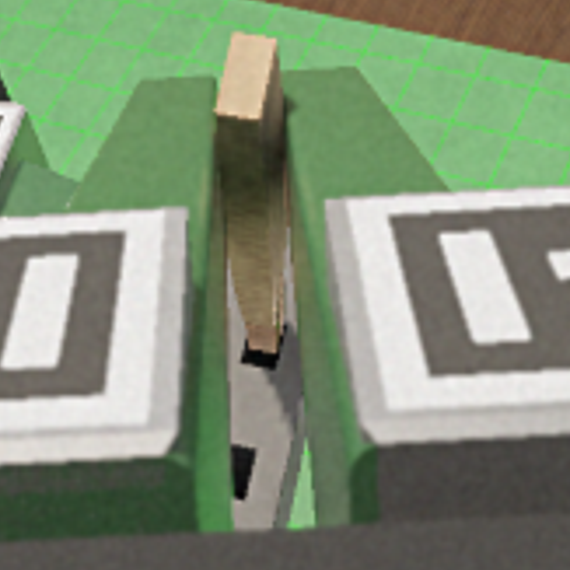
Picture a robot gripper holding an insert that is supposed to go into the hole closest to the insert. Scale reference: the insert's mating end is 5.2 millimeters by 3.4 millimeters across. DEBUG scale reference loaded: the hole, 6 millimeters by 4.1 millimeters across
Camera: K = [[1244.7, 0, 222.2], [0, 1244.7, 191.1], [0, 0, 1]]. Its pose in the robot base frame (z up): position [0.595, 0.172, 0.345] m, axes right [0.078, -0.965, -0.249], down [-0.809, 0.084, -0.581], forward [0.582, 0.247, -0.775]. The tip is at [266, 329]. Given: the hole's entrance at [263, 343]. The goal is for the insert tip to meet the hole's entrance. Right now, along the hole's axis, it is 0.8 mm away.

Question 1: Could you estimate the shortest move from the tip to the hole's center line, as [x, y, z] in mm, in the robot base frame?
[-1.5, 0.3, 0.1]
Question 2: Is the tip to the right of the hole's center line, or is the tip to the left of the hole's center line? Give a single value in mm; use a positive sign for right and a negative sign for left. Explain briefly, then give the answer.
Tip at [266, 329], hole at [263, 343]
Gap along the axis ≈ 0.8 mm
Pushed straight in, it lands at [266, 333]
Its miss has a component of 2.9 px right
Scale that way ≈ 8.53 px/mm
Offset = 2.9 / 8.53 = 0.3 mm
So: 0.3
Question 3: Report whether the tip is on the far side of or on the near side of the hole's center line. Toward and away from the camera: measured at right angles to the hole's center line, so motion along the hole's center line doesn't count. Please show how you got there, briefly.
Tip at [266, 329], hole at [263, 343]
Gap along the axis ≈ 0.8 mm
Pushed straight in, it lands at [266, 333]
Its miss has a component of 11.2 px to the far side
Scale that way ≈ 7.5 px/mm
Offset = 11.2 / 7.5 = 1.5 mm
So: Far side
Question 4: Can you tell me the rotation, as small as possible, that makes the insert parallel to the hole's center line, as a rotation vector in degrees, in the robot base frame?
[2, 13, 3]
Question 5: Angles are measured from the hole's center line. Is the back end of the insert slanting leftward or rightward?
It slants leftward.
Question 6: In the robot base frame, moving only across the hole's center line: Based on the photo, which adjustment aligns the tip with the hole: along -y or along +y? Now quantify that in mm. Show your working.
Move right ≈ -0.3 mm, along [0.01, -0.97, -0.25]
Move to the far side ≈ -1.5 mm, along [1.00, 0.01, 0.00]
y: -0.3 × -0.97 + -1.5 × 0.01 = 0.3 mm
So: 0.3 mm +y
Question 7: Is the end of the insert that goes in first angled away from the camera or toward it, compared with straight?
away
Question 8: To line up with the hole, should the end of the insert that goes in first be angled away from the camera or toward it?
toward
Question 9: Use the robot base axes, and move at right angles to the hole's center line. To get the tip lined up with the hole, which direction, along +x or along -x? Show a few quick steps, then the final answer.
Move right ≈ -0.3 mm, along [0.01, -0.97, -0.25]
Move to the far side ≈ -1.5 mm, along [1.00, 0.01, 0.00]
x: -0.3 × 0.01 + -1.5 × 1.0 = -1.5 mm
So: -x
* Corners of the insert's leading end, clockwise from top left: [257, 306], [285, 311], [276, 353], [248, 348]
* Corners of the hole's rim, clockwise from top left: [251, 318], [285, 325], [275, 369], [240, 362]
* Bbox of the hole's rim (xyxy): [240, 318, 285, 369]
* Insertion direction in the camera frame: [0.00, 0.58, 0.81]
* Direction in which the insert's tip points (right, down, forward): [0.06, 0.38, 0.92]
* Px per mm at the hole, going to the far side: 7.5
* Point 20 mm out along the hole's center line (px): [268, 250]
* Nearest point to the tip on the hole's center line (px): [263, 340]
